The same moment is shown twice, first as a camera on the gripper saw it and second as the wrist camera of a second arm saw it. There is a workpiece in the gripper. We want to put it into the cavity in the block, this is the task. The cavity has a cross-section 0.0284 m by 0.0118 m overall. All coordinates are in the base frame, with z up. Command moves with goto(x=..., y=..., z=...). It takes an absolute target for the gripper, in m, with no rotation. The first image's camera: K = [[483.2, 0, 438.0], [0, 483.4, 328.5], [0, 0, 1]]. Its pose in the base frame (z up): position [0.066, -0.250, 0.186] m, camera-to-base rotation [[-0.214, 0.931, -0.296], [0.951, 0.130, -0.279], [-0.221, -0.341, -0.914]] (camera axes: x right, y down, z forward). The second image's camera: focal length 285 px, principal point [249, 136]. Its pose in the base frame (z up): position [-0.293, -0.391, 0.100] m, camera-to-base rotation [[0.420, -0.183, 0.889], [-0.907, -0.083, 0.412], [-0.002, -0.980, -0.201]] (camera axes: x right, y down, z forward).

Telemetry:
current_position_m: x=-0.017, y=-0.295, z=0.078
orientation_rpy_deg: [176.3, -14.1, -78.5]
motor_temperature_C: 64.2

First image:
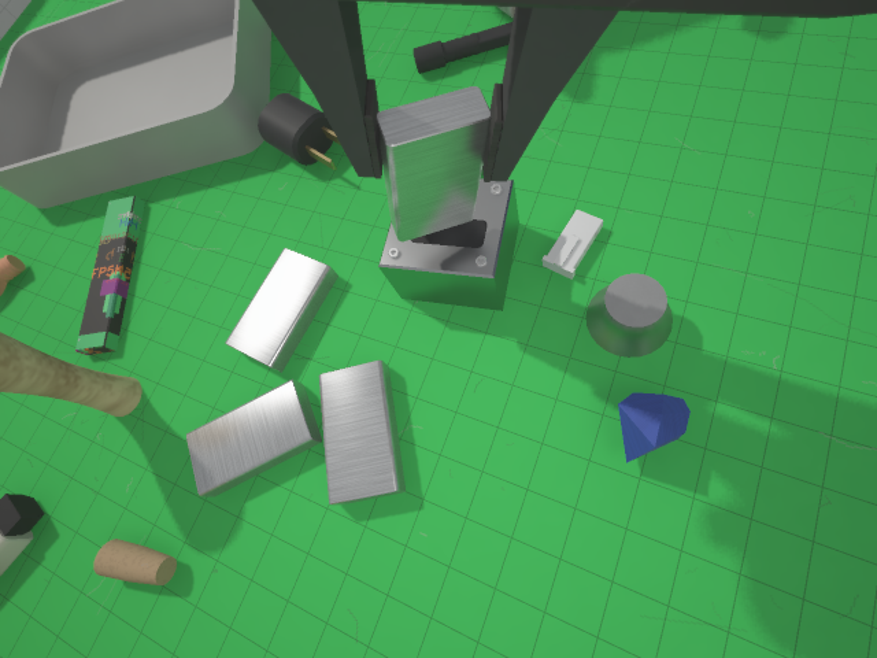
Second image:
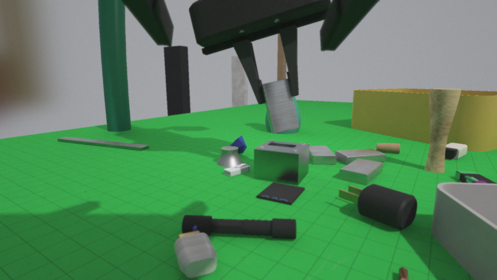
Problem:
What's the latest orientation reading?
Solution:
[176.3, -14.1, -78.5]
